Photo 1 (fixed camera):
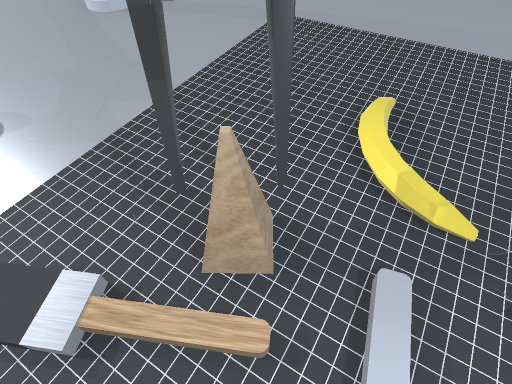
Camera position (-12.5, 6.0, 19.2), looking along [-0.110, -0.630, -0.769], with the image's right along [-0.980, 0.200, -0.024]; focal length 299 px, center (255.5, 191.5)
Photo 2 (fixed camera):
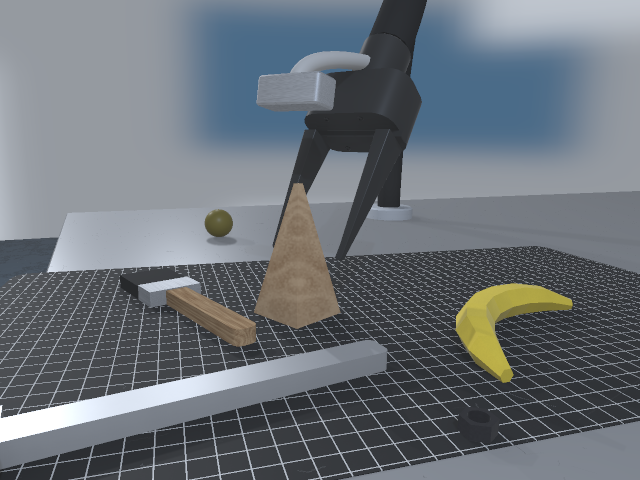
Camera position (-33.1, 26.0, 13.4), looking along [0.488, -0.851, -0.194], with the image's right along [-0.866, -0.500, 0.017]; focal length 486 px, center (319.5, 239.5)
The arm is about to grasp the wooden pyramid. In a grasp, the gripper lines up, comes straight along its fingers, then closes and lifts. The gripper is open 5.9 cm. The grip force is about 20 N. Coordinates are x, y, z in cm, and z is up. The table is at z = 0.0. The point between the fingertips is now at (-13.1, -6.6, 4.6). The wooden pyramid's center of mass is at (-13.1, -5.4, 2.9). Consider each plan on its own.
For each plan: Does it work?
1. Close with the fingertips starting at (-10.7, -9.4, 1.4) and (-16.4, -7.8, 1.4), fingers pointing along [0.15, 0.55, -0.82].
No.
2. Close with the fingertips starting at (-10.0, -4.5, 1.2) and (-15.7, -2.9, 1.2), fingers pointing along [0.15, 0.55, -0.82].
Yes.
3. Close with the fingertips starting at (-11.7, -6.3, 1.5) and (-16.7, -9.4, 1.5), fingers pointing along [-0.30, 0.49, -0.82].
No.
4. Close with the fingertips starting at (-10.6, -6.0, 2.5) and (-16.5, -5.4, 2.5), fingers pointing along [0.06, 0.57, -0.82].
Yes.
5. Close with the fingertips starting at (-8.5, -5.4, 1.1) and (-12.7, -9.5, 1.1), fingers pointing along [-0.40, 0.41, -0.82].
No.
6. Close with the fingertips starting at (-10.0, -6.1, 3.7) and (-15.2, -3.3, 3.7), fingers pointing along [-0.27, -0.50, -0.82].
Yes.
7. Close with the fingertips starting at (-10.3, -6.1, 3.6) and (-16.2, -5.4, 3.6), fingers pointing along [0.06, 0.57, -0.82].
Yes.
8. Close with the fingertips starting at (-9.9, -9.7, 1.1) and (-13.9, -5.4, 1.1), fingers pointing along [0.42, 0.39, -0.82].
No.
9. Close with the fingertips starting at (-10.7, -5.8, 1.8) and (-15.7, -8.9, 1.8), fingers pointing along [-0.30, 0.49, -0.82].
No.
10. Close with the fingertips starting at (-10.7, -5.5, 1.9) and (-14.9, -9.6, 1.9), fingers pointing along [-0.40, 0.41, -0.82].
No.
